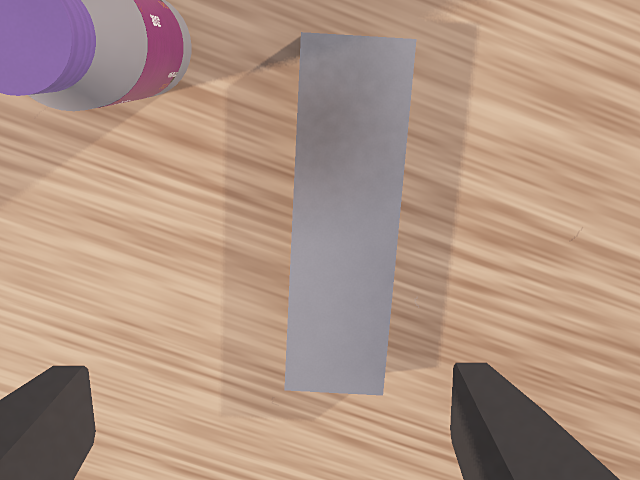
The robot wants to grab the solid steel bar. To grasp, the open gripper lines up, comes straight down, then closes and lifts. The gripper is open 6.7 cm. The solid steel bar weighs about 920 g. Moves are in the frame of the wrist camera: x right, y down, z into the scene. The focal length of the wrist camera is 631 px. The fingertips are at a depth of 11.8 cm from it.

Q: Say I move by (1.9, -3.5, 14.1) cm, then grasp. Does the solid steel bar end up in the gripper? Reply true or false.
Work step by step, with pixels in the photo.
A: Open fingertips: (261, 227) and (425, 225)
Their height above the table: 0.9 cm
Way in: clear.
The fingers overlap it by 1.1 cm from their tips.
Width at the pads: 4.2 cm
Once gripped, the pads press on it head-on.
Weight: about 920 g
Center of mass: (344, 222), 0.2 cm horizontally from the middle of where it's gripped
The pads can hold that.
Answer: true
